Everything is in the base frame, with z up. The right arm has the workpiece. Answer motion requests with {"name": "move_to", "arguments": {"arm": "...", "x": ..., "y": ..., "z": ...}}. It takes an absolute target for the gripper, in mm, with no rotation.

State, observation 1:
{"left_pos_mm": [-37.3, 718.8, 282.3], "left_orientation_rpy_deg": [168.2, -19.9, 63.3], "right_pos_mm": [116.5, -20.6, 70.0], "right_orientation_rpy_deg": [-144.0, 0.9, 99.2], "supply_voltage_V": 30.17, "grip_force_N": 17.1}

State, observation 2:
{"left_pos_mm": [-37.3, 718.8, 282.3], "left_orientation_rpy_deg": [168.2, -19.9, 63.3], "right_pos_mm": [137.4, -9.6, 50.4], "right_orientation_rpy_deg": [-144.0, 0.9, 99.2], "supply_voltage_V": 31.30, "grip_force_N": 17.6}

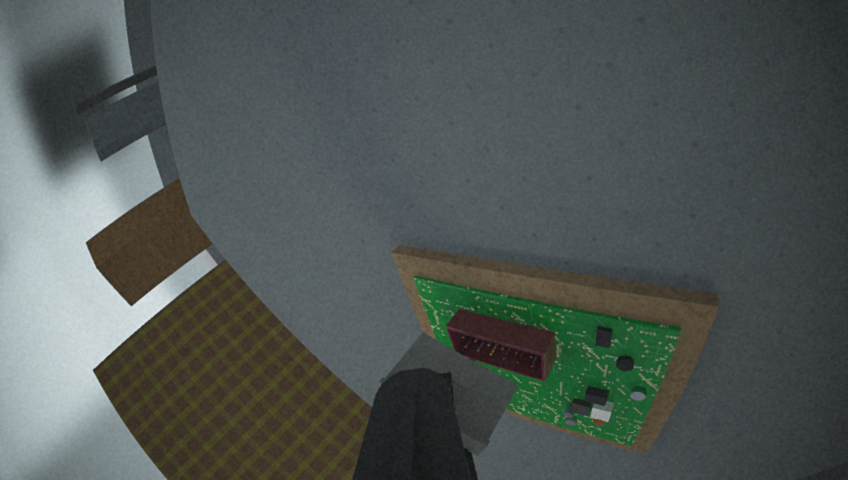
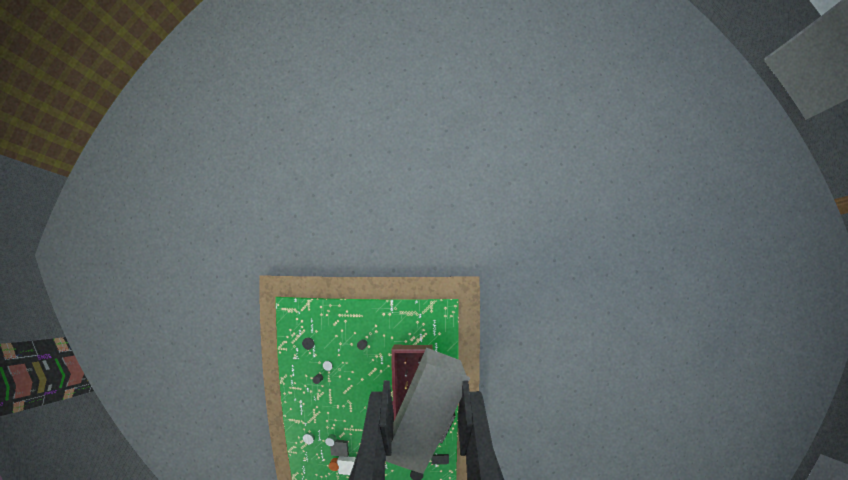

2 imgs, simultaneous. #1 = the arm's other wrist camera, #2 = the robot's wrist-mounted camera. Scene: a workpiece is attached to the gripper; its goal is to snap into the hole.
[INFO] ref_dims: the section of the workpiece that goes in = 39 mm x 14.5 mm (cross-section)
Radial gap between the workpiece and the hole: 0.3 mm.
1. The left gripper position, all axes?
[-37.3, 718.8, 282.3]
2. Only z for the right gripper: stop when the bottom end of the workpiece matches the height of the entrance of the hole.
{"name": "move_to", "arguments": {"arm": "right", "x": 137.4, "y": -9.6, "z": 37.7}}
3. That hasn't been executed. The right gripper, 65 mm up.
{"name": "move_to", "arguments": {"arm": "right", "x": 137.4, "y": -9.6, "z": 115.4}}
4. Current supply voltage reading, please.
31.30 V
